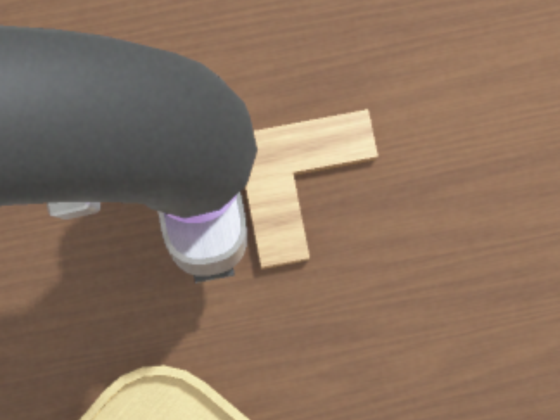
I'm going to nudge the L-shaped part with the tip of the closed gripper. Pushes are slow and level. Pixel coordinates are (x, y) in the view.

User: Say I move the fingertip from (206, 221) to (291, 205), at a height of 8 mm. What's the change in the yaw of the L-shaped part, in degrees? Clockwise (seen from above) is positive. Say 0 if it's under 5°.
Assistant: -14

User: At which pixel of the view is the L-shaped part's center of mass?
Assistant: (294, 176)

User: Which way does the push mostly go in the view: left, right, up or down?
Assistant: right
